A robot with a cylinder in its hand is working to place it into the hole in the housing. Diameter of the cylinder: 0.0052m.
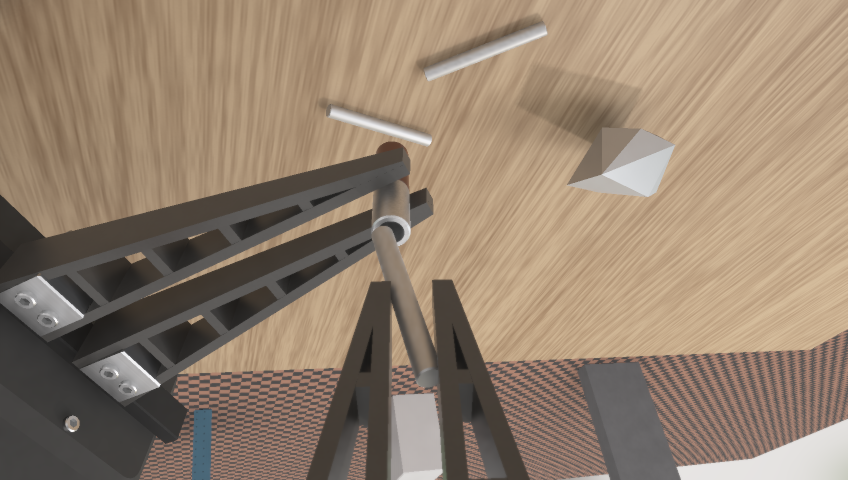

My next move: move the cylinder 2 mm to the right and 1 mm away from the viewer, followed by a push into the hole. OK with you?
No. Tilt the cylinder's rear end 12.0° to the left, pivoting on its tip. Then make that move, and slide it straight in.
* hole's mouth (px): (390, 232)
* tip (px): (382, 234)
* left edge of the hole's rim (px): (377, 232)
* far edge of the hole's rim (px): (390, 243)
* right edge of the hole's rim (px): (404, 232)
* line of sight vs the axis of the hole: 35.1°
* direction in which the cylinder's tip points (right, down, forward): [-0.24, -0.57, 0.79]
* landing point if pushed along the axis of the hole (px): (382, 228)
